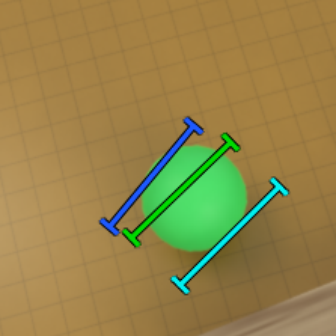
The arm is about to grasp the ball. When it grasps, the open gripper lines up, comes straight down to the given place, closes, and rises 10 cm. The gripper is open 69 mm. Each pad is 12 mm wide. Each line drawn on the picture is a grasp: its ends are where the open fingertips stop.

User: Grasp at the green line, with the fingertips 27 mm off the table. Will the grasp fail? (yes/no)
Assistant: no
